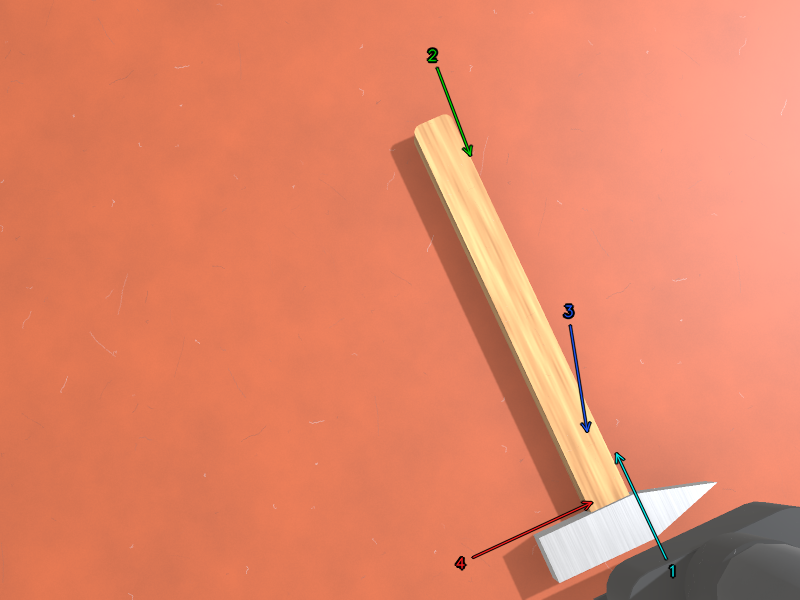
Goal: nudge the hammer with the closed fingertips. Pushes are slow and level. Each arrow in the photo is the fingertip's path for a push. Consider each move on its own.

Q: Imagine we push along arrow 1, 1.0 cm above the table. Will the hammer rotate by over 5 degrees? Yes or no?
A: Yes

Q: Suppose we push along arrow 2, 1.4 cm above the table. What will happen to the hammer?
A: It slides along with almost no turn.
